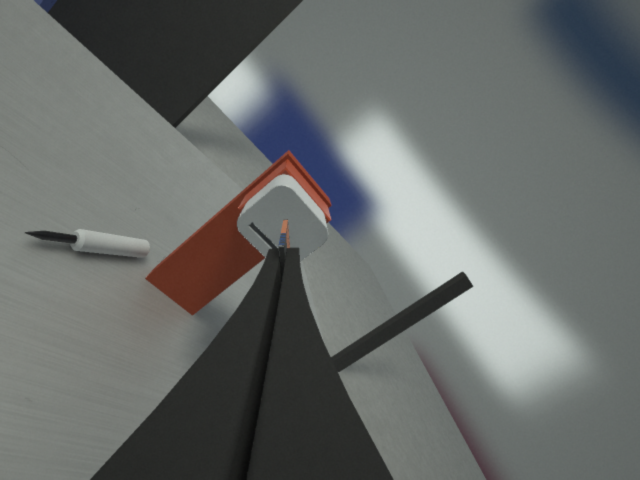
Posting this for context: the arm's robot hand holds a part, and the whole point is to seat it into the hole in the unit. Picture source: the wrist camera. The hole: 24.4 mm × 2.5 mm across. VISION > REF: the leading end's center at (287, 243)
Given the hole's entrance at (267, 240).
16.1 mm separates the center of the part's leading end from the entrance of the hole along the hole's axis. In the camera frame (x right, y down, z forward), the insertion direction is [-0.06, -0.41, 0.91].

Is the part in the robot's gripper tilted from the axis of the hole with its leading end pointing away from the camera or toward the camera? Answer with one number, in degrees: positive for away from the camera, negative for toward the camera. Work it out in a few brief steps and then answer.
Leading end at (287, 243)
10 mm back along its center line: (286, 252)
If it were straight, that would be at (286, 253)
The difference has a component of 0.9 px toward the camera
At about 2.04 px/mm, that's 0.9 / 2.04 = 0.4 mm
Its tail end leans asin(0.4 / 10) = 2° that way, so its leading end points away from the camera
So: 2
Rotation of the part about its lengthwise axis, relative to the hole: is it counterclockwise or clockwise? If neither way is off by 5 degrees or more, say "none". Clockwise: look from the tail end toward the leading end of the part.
Clockwise
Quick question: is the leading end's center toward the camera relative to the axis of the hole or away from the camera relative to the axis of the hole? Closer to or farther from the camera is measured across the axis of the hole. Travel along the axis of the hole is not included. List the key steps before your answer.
Leading end at (287, 243), hole at (267, 240)
Gap along the axis ≈ 16.1 mm
Pushed straight in, it lands at (288, 230)
Its miss has a component of 13.6 px toward the camera
Scale that way ≈ 1.76 px/mm
Offset = 13.6 / 1.76 = 7.7 mm
So: Toward
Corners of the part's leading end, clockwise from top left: (283, 219), (288, 219), (291, 266), (287, 266)
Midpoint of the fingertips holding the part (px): (285, 263)
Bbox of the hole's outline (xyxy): [248, 222, 284, 257]
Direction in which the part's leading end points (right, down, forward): [-0.06, -0.37, 0.93]
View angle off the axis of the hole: 25 degrees
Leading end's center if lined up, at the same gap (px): (263, 254)
